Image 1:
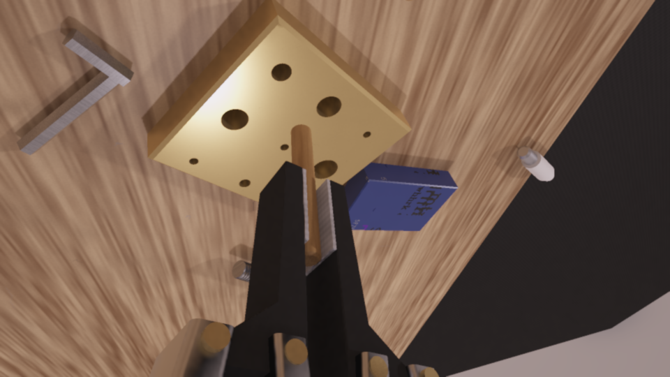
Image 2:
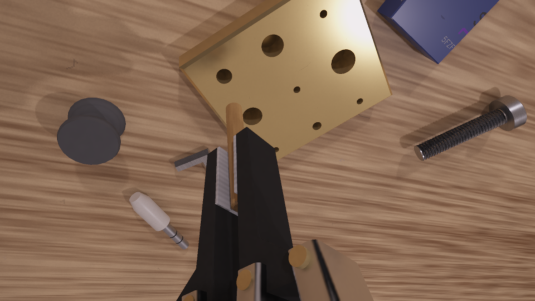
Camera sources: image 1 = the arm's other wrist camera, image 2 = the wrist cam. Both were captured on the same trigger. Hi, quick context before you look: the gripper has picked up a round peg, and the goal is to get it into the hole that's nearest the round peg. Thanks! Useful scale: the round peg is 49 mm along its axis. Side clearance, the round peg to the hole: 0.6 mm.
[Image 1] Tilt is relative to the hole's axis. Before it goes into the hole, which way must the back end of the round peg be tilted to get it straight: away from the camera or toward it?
The back end must be tilted 4° away from the camera.
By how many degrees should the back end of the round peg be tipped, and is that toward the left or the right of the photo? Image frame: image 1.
10°, toward the right.
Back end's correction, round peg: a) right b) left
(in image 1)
a
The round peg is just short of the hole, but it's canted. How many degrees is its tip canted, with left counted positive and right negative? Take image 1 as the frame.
-10°
